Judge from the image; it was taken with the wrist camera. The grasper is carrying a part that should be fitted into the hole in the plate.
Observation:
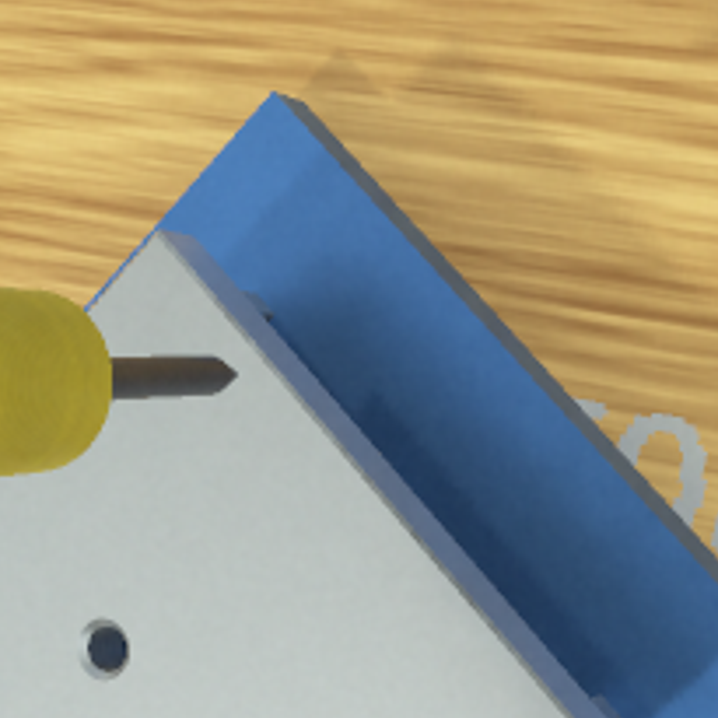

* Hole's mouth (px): (103, 649)
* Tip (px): (235, 374)
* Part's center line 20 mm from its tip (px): (118, 378)
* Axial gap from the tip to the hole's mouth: 11.7 mm
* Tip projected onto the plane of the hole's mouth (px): (300, 380)
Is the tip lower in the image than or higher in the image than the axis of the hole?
Higher
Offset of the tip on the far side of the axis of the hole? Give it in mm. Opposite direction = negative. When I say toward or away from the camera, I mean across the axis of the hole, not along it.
-20.1
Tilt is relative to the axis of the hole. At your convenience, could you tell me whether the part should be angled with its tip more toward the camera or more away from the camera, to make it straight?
Toward
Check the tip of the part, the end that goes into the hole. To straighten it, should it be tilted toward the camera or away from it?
Toward the camera
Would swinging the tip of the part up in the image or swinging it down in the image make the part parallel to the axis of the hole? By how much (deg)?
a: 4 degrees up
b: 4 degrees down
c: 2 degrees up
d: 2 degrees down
b
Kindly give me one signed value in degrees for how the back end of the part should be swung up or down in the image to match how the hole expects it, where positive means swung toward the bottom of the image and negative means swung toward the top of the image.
-4°
